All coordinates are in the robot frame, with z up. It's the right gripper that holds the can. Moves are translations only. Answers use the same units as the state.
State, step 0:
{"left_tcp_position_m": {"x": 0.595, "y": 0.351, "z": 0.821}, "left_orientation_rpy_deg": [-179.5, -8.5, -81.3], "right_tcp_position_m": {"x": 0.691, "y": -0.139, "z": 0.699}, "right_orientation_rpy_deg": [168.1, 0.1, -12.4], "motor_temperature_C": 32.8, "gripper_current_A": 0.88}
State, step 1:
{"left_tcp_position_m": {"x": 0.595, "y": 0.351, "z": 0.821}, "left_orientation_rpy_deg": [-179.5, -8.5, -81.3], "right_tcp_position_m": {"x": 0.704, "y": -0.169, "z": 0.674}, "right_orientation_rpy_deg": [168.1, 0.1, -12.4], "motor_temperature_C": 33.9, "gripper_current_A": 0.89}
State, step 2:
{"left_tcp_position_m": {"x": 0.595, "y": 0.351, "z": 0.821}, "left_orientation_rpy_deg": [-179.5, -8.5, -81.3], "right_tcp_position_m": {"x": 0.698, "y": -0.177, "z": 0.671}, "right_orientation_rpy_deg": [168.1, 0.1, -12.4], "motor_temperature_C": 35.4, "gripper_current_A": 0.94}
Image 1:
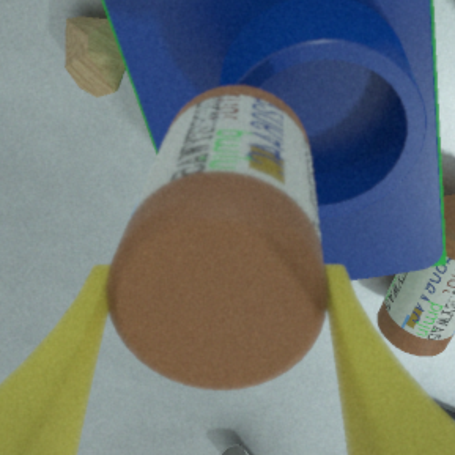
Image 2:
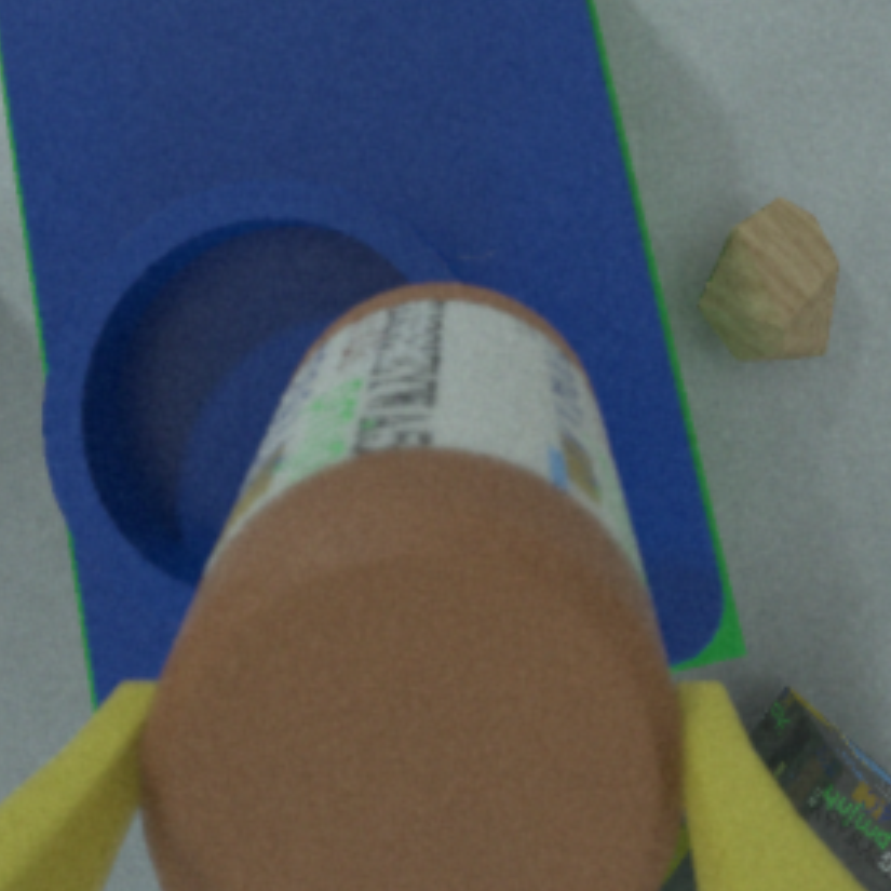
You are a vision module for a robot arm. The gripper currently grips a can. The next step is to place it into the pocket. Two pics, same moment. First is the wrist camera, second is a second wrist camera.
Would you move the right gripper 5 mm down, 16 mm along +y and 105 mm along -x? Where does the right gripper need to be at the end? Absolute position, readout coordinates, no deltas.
{"x": 0.593, "y": -0.161, "z": 0.666}
